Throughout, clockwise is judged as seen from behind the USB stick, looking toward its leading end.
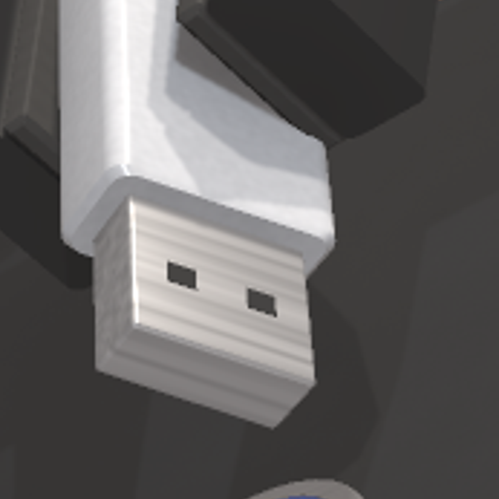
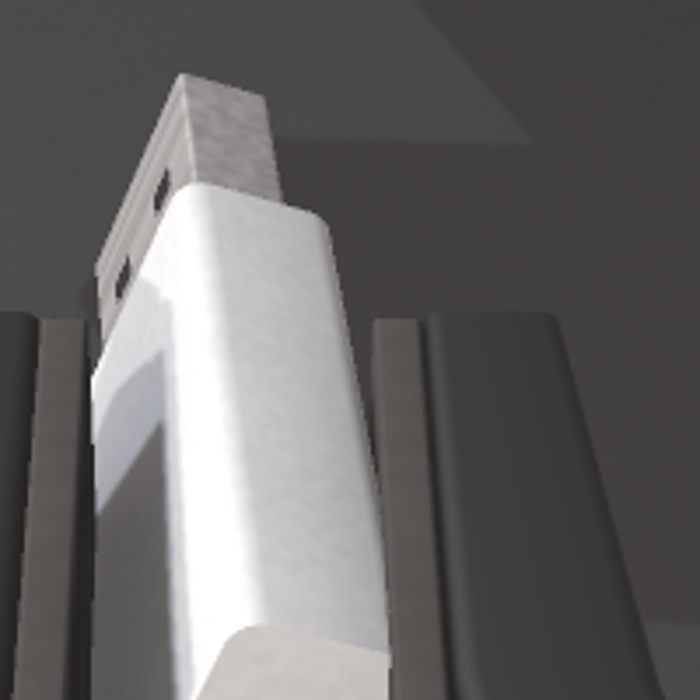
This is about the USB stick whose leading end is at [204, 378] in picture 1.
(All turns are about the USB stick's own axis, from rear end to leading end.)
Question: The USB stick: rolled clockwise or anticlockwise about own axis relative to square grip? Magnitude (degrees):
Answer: 21° clockwise
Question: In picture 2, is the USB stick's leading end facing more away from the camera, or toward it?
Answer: away
